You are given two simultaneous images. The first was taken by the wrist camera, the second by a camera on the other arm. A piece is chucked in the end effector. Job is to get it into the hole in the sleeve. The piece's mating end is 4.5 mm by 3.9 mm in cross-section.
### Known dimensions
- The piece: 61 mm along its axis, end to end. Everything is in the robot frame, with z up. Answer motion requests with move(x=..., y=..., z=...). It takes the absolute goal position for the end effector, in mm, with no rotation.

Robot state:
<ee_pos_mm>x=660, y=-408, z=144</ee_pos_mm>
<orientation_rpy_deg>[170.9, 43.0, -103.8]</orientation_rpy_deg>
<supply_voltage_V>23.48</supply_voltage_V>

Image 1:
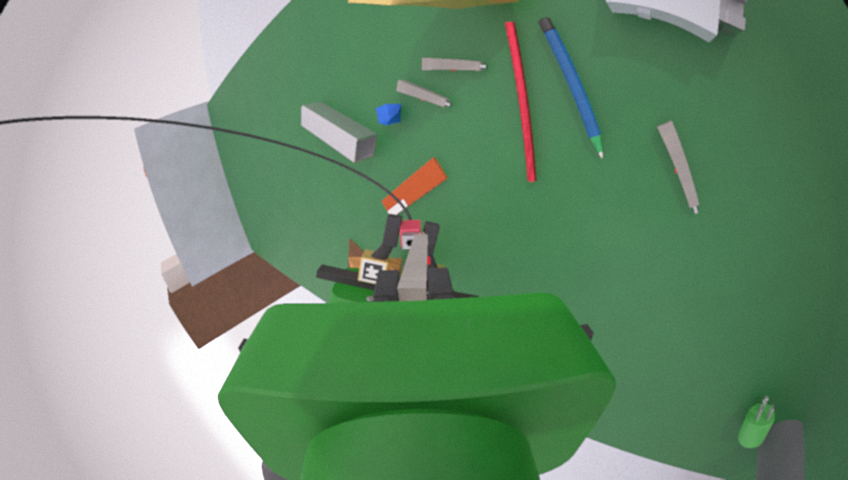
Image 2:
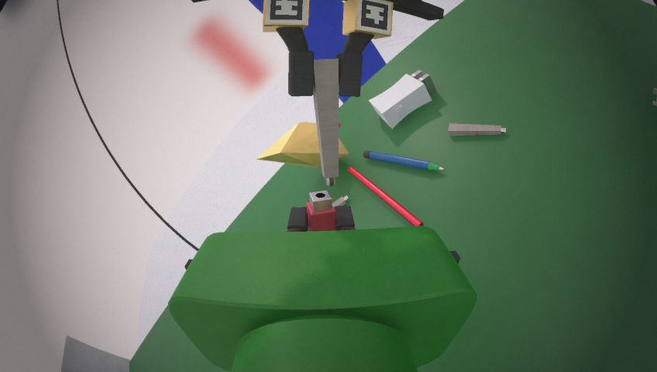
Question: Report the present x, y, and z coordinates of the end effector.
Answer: x=660, y=-408, z=144
